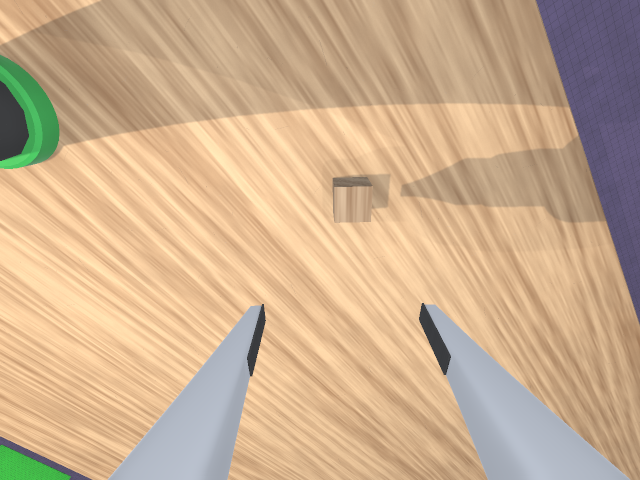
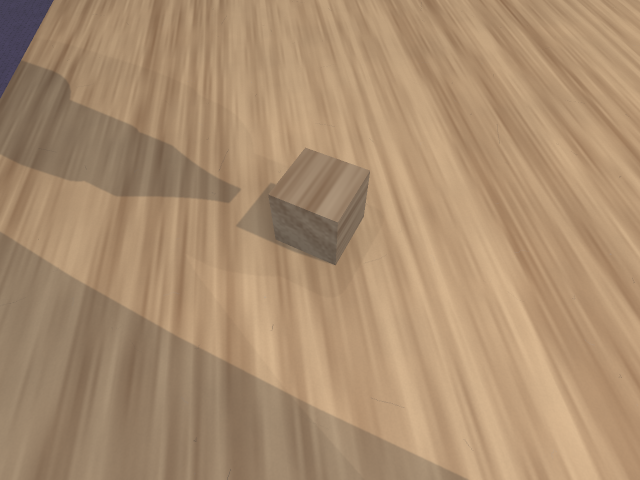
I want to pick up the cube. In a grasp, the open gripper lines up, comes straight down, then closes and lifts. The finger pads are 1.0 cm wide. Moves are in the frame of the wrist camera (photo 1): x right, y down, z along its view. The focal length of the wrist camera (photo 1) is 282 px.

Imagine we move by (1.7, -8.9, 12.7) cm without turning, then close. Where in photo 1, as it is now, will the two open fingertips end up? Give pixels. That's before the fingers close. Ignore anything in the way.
(310, 179) and (390, 179)

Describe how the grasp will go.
It's held firmly, and lifts cleanly.

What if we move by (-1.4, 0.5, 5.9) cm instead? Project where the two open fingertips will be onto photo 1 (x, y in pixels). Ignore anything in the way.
(261, 297) and (368, 296)

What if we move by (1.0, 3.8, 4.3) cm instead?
(294, 355) and (411, 354)

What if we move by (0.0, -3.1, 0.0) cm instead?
(264, 247) and (420, 245)

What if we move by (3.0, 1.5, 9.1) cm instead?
(325, 301) and (418, 301)
